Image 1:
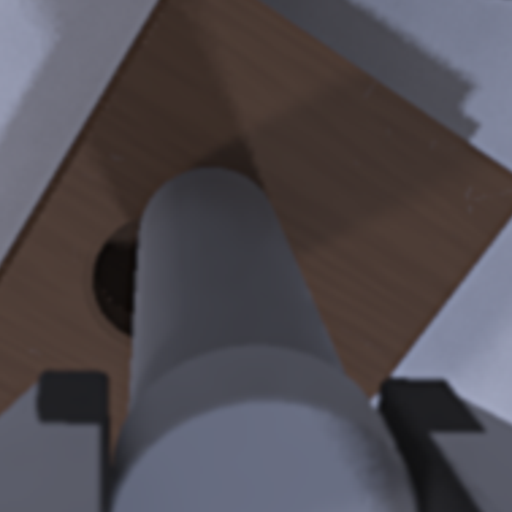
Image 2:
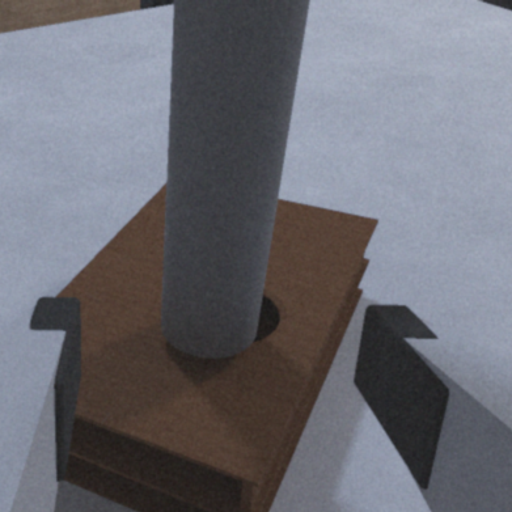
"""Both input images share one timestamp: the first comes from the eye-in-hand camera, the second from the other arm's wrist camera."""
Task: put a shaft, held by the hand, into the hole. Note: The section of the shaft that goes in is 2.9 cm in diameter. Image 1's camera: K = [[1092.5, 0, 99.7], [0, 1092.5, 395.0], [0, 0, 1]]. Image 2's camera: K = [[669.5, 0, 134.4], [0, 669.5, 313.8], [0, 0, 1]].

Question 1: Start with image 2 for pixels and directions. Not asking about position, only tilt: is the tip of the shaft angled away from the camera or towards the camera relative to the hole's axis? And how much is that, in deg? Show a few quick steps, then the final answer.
If it were straight, the shaft would be seen about 49° from end-on
It's seen about 50° from end-on
Its back end leans 50 - 49 = 1° away from the camera, so its tip points towards the camera
=> towards, 1°
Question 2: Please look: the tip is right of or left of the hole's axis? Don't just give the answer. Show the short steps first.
Tip at (208, 330), hole at (234, 312)
Gap along the axis ≈ 2.9 mm
Pushed straight in, it lands at (207, 337)
Its miss has a component of 24.9 px left
Scale that way ≈ 3.21 px/mm
Offset = 24.9 / 3.21 = 7.8 mm
=> left
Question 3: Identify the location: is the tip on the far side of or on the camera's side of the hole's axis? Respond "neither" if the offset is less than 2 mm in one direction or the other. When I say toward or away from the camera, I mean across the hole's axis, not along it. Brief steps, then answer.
Image 2: tip at (208, 330), hole at (234, 312)
Image 1: tip at (208, 234), hole at (158, 281)
Let g be the gap along the axis, d the offset away from image 2's camera, and s the offset to the right in image 2
s ≈ -7.8 mm
In image 2 it looks -6.1 mm out along the axis: 0.77 g + 0.63 d + 0.01 s = -6.1
In image 1 it looks -7.9 mm out along the axis: 0.29 g + 0.89 d - 0.36 s = -7.9
Solving: g = 2.8 mm, d = -12.9 mm
=> camera's side
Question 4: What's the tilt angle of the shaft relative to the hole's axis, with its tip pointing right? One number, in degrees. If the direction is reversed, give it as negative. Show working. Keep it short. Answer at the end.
Tip at (208, 330)
50 mm back along its center line: (222, 183)
If it were straight, that would be at (213, 183)
The difference has a component of 9.3 px right
At about 3.91 px/mm, that's 9.3 / 3.91 = 2.4 mm
Its back end leans asin(2.4 / 50) = 3° that way, so its tip points left
=> -3
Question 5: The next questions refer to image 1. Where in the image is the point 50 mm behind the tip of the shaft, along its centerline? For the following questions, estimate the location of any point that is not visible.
(220, 305)
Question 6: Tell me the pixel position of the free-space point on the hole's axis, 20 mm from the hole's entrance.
(163, 309)
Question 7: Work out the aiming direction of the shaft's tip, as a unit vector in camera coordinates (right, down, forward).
[0.05, -0.38, 0.92]
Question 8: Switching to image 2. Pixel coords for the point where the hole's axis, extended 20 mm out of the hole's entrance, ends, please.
(237, 260)
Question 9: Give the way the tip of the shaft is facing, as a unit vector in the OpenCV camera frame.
[-0.01, 0.77, 0.63]
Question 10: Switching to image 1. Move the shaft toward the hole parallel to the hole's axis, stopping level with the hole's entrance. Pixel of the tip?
(206, 230)
